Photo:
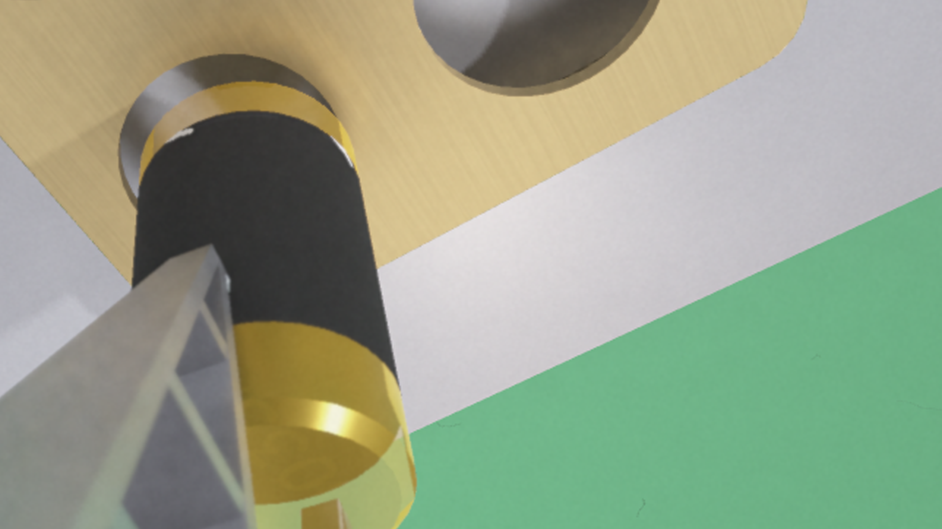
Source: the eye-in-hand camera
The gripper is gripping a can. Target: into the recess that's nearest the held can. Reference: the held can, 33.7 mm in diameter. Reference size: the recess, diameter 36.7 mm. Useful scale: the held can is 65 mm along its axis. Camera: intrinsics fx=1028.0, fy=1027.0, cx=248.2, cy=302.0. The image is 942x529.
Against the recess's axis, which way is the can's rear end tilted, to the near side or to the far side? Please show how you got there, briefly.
If it were straight, the can would be seen about 28° from end-on
It's seen about 36° from end-on
Its rear end leans 36 - 28 = 8° to the far side, so its leading end points to the near side
Final answer: far side
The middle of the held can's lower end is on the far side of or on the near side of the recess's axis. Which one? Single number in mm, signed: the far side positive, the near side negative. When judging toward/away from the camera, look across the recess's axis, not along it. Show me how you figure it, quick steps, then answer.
Leading end at (247, 168), recess at (231, 162)
Gap along the axis ≈ 3.8 mm
Pushed straight in, it lands at (247, 157)
Its miss has a component of 5.6 px to the near side
Scale that way ≈ 5.58 px/mm
Offset = 5.6 / 5.58 = 1.0 mm
Final answer: -1.0
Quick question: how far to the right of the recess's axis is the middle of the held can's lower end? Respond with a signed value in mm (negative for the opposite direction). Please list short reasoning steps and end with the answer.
Leading end at (247, 168), recess at (231, 162)
Gap along the axis ≈ 3.8 mm
Pushed straight in, it lands at (247, 157)
Its miss has a component of 15.7 px right
Scale that way ≈ 6.22 px/mm
Offset = 15.7 / 6.22 = 2.5 mm
Final answer: 2.5
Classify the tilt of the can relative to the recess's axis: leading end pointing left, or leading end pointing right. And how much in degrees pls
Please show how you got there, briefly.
Leading end at (247, 168)
50 mm back along its center line: (262, 408)
If it were straight, that would be at (244, 366)
The difference has a component of 19.2 px right
At about 8.34 px/mm, that's 19.2 / 8.34 = 2.3 mm
Its rear end leans asin(2.3 / 50) = 3° that way, so its leading end points left
Final answer: left, 3 degrees
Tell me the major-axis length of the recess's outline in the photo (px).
227 px
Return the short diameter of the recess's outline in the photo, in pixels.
203 px
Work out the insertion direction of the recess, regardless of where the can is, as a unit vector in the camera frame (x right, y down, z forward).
[0.01, -0.57, 0.82]
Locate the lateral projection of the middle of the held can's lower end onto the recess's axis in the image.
(231, 173)
